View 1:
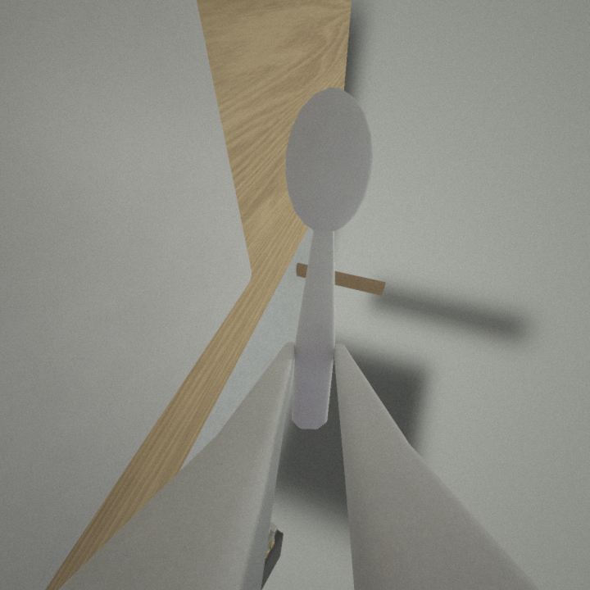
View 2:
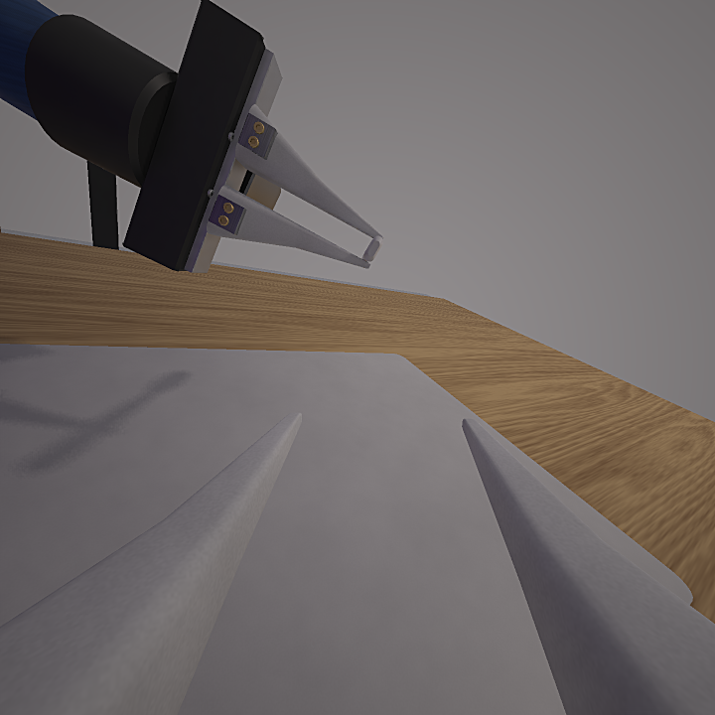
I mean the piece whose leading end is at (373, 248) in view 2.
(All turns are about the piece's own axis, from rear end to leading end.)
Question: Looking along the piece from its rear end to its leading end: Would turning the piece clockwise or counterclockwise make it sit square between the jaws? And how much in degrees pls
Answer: 4 deg clockwise

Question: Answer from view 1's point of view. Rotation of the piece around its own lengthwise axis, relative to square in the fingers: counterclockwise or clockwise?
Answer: counterclockwise
